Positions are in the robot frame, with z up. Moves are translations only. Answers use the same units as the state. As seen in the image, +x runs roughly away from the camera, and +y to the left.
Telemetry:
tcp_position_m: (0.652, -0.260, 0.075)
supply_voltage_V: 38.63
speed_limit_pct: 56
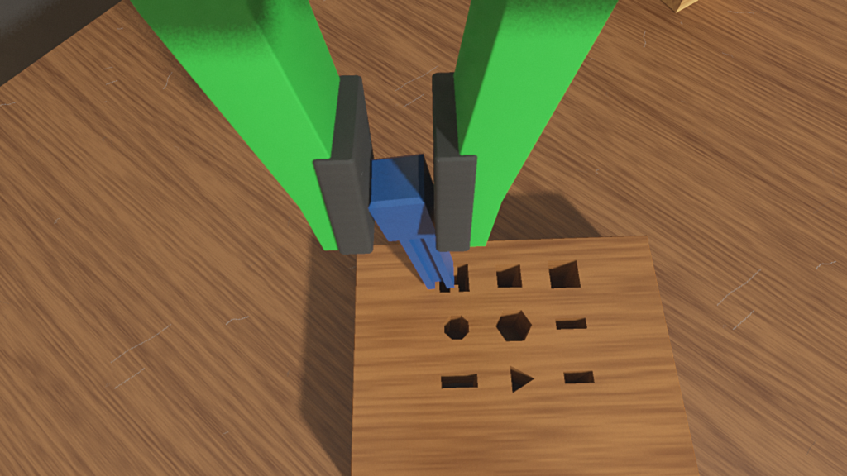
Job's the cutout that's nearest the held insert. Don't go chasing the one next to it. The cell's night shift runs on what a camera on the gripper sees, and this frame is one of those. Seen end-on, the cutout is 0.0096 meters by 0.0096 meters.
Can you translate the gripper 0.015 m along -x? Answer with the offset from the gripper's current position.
(-0.015, 0.000, 0.000)
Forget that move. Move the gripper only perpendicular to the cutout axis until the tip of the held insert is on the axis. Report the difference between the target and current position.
(0.000, -0.004, 0.000)
